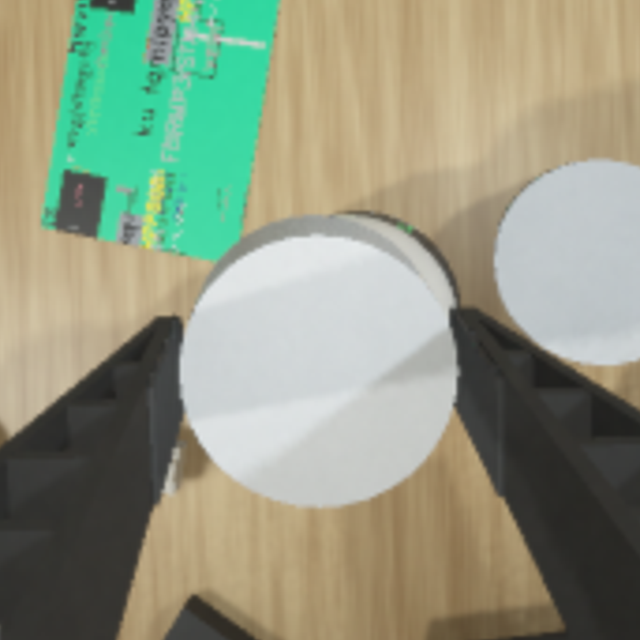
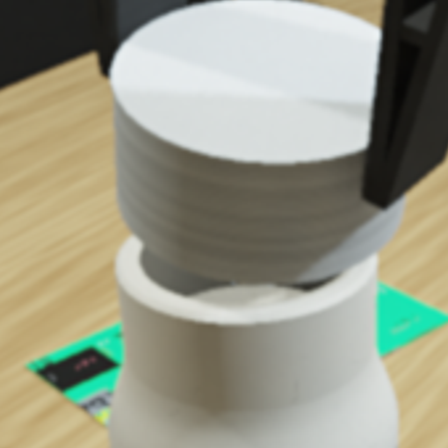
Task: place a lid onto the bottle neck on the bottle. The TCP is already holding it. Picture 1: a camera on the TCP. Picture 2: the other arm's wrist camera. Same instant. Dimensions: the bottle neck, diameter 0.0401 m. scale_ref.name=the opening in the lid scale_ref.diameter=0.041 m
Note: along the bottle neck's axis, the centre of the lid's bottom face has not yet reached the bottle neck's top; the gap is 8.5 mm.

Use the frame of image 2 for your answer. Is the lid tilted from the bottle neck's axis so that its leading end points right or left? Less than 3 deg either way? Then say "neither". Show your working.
Leading end at [260, 191]
20 mm back along its center line: [266, 79]
If it were straight, that would be at [256, 67]
The difference has a component of 9.5 px right
At about 6.98 px/mm, that's 9.5 / 6.98 = 1.4 mm
Its back end leans asin(1.4 / 20) = 4° that way, so its leading end points left
Final answer: left

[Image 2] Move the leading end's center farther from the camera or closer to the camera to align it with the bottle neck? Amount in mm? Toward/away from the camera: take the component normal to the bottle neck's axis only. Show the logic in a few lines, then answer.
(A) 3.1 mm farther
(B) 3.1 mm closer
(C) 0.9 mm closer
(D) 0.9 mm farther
Image 2: leading end at [260, 191], bottle neck at [245, 251]
Image 1: leading end at [313, 336], bottle neck at [321, 351]
Let g be the gap along the axis, d the offset away from image 2's camera, and s the offset to the right in image 2
s ≈ 2.6 mm
In image 2 it looks 9.0 mm out along the axis: 0.89 g + 0.46 d = 9.0
In image 1 it looks -2.8 mm across the axis (right is positive): -0.99 d + 0.12 s = -2.8
Solving: g = 8.5 mm, d = 3.1 mm
Final answer: B

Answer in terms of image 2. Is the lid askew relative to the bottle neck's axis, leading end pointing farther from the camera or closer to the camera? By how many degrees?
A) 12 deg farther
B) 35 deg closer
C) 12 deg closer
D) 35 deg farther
A
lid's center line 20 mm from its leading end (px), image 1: [317, 371]
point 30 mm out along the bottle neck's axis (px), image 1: [291, 383]
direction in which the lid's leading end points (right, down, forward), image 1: [0.03, -0.11, 0.99]
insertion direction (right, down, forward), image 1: [0.23, 0.01, 0.97]
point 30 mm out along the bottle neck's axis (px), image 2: [238, 64]
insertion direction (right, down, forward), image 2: [0.02, 0.85, 0.52]
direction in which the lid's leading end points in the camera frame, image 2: [-0.06, 0.72, 0.69]
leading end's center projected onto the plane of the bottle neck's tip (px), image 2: [262, 241]
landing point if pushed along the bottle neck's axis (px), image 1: [321, 329]

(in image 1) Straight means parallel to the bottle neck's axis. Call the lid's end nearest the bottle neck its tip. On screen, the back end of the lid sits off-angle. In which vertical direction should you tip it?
Up
